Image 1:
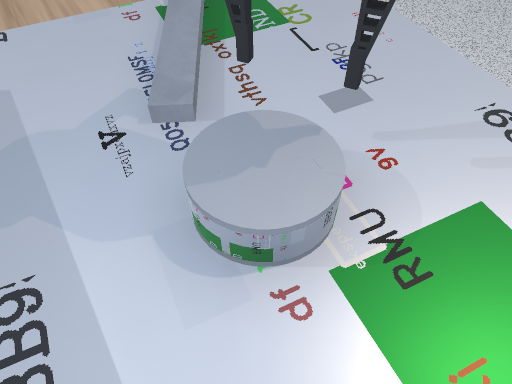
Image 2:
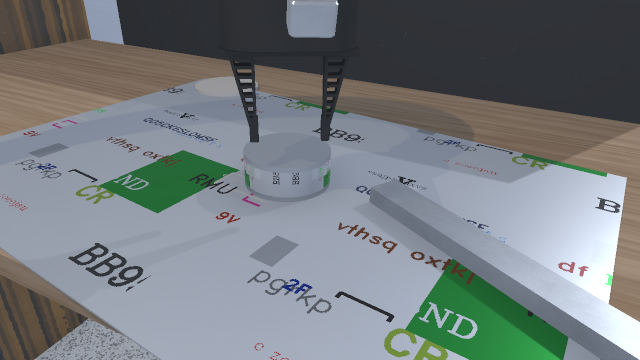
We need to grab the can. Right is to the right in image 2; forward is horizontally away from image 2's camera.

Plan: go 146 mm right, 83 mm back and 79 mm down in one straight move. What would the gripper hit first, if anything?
The solid steel bar
